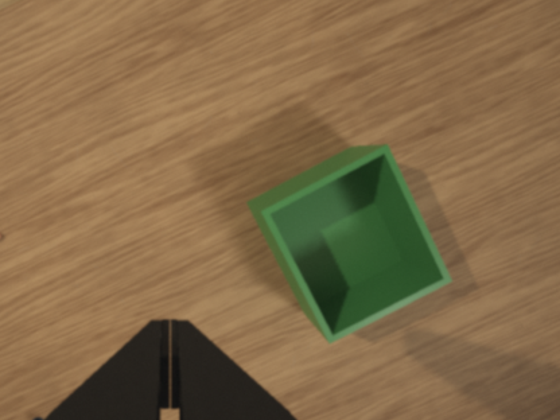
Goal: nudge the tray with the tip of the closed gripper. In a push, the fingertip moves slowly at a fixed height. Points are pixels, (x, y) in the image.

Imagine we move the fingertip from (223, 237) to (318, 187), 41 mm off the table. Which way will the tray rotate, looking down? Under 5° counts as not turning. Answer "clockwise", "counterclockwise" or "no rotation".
clockwise
